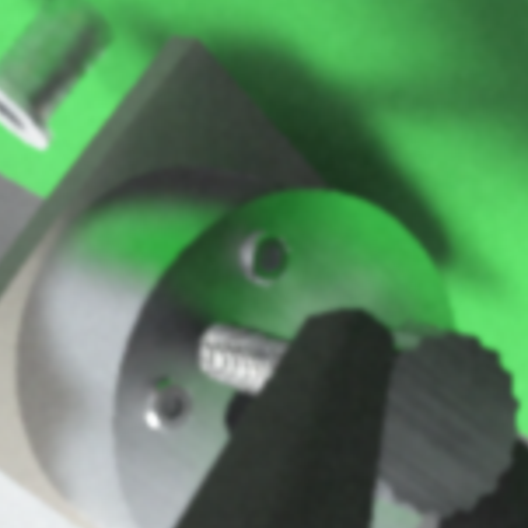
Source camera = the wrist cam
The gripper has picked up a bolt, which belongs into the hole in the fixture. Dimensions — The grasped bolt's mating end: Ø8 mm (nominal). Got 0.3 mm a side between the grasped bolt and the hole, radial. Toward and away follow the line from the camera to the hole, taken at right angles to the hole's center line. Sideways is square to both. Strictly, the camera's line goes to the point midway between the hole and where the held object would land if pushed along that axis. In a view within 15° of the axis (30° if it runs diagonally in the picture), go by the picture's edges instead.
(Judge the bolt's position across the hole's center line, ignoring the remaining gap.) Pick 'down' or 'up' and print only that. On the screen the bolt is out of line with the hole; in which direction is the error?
up
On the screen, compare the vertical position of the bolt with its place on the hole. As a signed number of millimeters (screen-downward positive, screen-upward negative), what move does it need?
+6.7 mm
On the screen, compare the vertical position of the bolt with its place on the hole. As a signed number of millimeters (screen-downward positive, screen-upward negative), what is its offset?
-6.7 mm
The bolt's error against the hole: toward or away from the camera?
Toward
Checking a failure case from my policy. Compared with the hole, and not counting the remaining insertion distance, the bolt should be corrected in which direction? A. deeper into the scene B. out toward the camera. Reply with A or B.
A
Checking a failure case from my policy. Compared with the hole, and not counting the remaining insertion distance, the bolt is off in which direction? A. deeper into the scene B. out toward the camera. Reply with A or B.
B
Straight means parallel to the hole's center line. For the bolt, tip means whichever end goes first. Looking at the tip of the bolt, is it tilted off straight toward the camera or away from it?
Away
